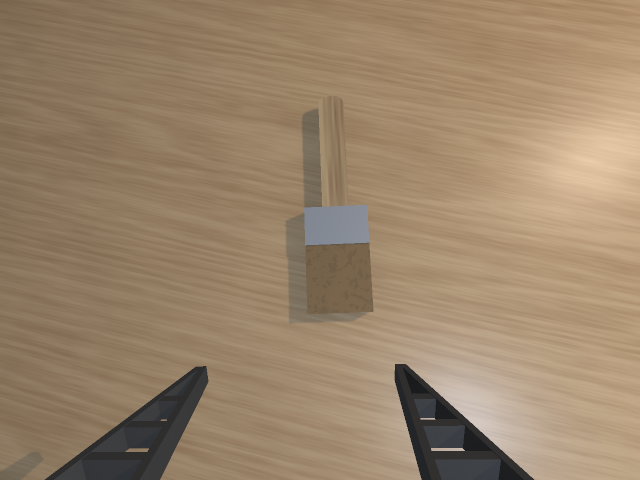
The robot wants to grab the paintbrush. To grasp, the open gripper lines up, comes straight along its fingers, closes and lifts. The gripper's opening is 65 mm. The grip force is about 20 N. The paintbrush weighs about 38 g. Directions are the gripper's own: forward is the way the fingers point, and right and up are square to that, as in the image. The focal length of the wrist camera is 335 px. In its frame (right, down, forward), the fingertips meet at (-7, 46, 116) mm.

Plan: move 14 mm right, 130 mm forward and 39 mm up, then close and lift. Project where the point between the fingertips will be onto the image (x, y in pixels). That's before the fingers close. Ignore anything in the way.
(333, 202)

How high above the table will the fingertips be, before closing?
10 mm

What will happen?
It's held firmly, and lifts cleanly.

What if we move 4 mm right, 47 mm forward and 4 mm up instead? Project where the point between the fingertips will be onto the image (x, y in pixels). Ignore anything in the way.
(316, 303)

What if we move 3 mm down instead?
(300, 380)
